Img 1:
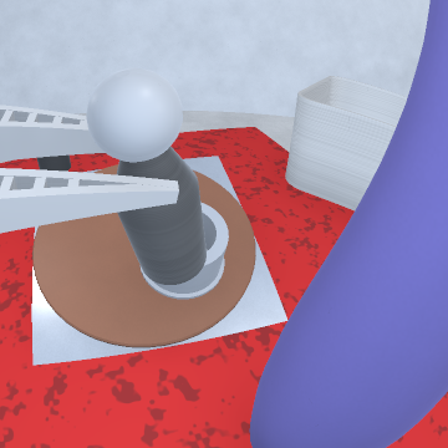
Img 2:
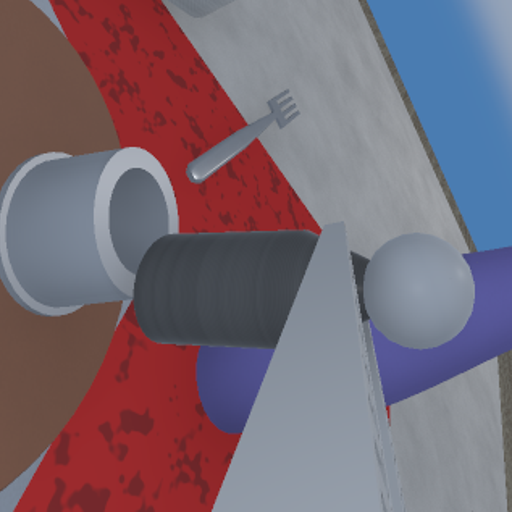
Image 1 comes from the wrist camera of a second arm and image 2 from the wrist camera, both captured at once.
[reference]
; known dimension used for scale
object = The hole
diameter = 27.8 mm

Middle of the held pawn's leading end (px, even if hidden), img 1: (173, 255)
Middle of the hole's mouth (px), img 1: (185, 231)
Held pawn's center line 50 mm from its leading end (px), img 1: (147, 160)
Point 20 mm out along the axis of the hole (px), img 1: (188, 200)
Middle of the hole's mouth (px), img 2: (141, 220)
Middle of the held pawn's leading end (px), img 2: (169, 287)
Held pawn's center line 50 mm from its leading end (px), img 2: (351, 288)
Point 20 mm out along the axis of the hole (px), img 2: (213, 210)
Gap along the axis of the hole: 5 mm
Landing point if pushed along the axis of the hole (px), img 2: (150, 289)
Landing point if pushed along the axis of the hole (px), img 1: (172, 263)

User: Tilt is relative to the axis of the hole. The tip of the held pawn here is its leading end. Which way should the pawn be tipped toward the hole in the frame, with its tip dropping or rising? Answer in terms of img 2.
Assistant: dropping

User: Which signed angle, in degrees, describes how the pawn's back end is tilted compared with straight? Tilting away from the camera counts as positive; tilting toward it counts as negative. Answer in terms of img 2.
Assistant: -9°

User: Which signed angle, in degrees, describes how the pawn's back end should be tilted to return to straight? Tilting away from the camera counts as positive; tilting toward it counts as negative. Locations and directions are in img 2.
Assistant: +9°
